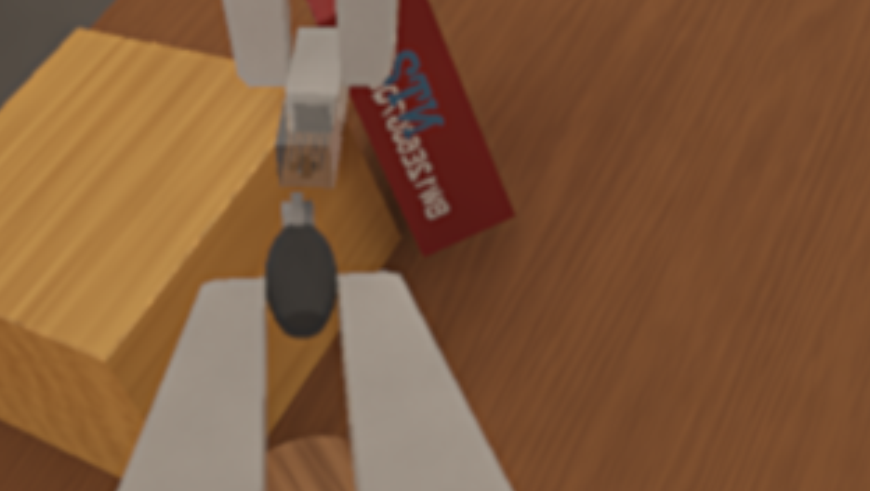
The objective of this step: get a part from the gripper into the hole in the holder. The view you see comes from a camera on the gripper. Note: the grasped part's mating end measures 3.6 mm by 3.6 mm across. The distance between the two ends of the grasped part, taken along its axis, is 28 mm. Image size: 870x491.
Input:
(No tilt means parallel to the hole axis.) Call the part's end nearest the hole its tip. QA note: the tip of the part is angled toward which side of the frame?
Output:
Left
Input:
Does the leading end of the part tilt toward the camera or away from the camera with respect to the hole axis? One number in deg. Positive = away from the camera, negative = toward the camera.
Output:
22.0
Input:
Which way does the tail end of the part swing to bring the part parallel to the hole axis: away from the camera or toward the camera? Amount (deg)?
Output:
Away, 22.0°
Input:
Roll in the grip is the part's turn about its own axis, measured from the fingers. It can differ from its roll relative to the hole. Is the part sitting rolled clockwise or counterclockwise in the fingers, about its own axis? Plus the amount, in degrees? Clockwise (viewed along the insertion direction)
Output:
Unclear from this view: probably between 14.0° clockwise and 16.0° counterclockwise. A closer look or another angle would help.
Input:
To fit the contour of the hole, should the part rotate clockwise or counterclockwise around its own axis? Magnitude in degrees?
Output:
Unclear from this view: probably between 15.0° clockwise and 15.0° counterclockwise. I'd look again from closer, or from another side.
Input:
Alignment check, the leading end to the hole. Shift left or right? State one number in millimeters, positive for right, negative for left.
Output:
0.0
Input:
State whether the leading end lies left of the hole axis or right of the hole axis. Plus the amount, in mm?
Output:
0.0 mm
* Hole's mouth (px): [304, 166]
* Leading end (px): [297, 206]
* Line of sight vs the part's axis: 23.7°
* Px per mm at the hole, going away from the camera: 6.1
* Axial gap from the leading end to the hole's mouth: 6.7 mm
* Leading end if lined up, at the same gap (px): [297, 206]
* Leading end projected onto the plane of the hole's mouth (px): [304, 166]
